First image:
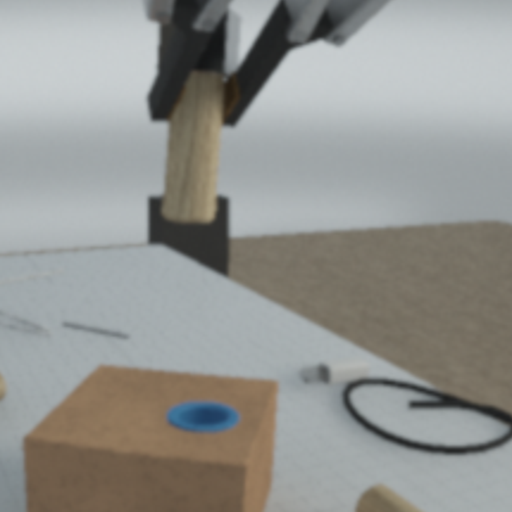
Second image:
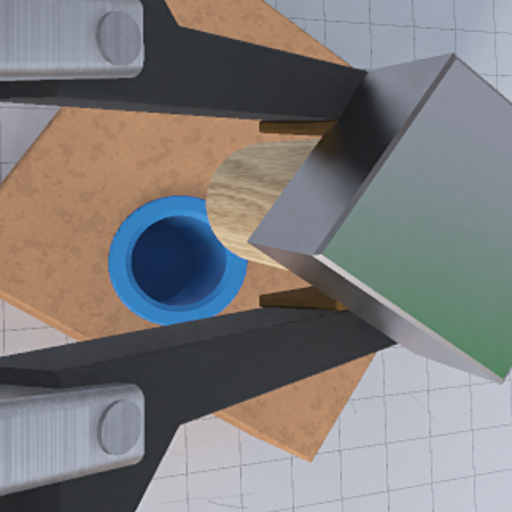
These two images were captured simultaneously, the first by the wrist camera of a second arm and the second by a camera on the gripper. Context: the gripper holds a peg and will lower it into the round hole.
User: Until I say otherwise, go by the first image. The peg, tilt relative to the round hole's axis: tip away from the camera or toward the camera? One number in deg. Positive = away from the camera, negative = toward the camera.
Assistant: -2.1

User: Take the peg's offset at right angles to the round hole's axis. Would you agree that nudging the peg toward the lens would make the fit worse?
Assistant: Yes

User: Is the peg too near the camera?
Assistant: Yes

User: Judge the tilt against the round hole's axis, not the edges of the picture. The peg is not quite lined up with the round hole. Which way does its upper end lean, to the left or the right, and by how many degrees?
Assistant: To the right, 4.2°

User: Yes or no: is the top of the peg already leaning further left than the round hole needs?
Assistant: no

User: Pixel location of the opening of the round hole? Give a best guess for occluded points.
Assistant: (202, 414)

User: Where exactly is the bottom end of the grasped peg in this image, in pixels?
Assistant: (187, 220)

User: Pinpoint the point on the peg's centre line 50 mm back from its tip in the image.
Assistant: (197, 85)

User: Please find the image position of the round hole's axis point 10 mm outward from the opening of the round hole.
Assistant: (203, 391)

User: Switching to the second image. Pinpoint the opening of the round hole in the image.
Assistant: (181, 260)

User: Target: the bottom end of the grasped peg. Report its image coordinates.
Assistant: (266, 202)

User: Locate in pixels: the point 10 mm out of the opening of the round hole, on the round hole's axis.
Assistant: (190, 260)

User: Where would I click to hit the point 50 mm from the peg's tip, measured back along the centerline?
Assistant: (379, 212)

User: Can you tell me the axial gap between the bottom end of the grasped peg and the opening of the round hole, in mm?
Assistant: 80.0 mm

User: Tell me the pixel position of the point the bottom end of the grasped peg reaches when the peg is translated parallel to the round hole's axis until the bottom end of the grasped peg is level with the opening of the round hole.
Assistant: (167, 222)

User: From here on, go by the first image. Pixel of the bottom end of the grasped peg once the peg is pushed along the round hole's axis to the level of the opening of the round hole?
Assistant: (185, 419)
